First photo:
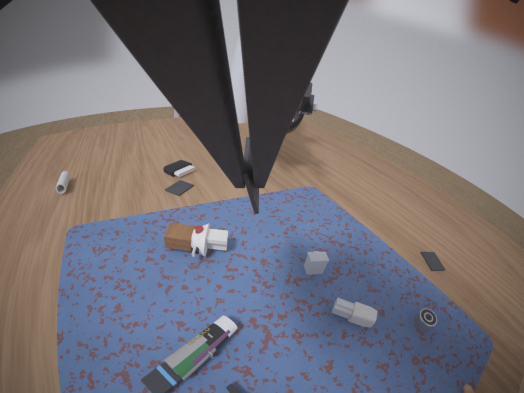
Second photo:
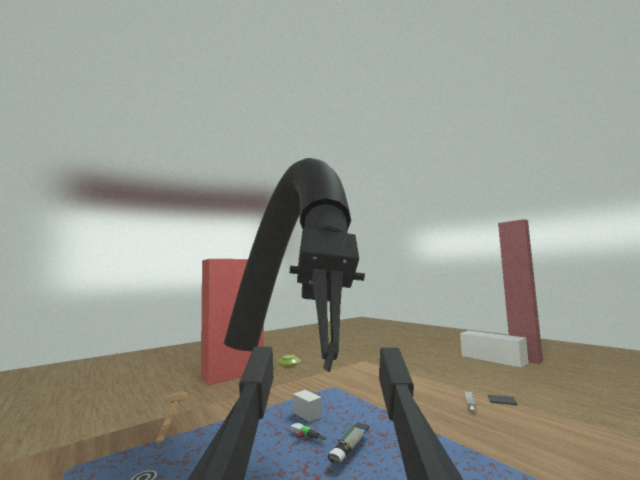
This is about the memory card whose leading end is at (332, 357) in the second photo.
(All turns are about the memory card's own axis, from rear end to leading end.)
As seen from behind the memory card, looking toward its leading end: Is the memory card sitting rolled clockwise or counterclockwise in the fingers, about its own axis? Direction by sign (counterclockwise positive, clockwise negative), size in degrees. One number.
11.2
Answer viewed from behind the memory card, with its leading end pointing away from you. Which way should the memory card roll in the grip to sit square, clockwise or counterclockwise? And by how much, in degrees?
11.2 deg clockwise
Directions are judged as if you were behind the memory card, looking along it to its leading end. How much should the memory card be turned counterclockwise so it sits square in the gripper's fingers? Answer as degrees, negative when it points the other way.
-11.2
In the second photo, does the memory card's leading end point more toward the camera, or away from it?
Toward
